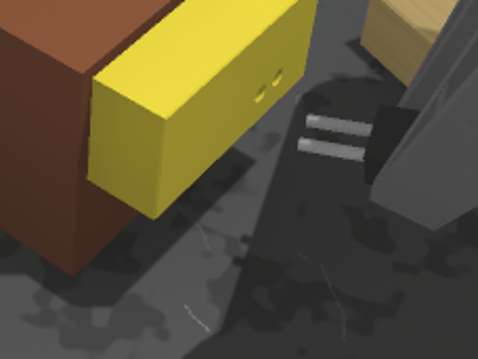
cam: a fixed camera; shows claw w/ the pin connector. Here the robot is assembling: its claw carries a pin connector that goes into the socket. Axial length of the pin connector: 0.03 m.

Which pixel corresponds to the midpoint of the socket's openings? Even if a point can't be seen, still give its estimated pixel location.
(269, 85)
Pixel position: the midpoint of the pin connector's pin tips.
(303, 131)
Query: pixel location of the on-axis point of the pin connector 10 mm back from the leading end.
(368, 142)
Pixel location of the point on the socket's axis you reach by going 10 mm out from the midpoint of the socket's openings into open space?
(322, 113)
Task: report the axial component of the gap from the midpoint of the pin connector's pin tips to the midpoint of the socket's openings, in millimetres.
10
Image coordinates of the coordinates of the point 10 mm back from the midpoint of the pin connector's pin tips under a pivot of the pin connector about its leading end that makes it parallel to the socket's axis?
(359, 162)
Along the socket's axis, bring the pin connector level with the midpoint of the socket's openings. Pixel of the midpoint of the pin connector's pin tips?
(249, 102)
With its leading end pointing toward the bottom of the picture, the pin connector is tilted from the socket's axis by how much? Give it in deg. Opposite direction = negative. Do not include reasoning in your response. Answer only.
18.7
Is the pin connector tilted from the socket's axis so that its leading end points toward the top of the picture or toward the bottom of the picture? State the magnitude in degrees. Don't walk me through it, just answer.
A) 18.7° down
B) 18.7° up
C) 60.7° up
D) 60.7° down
A
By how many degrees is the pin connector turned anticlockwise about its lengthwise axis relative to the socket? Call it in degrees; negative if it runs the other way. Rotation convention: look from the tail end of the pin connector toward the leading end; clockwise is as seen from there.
7.3
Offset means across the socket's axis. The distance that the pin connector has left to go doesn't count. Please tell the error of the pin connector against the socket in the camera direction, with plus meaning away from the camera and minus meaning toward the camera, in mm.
-4 mm
